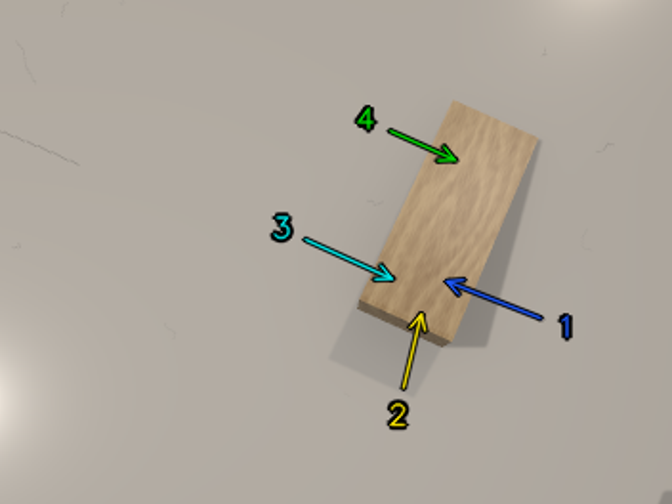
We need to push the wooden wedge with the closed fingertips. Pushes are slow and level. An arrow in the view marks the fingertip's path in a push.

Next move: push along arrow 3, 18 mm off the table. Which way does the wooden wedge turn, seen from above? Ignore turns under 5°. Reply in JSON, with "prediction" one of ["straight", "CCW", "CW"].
{"prediction": "CCW"}
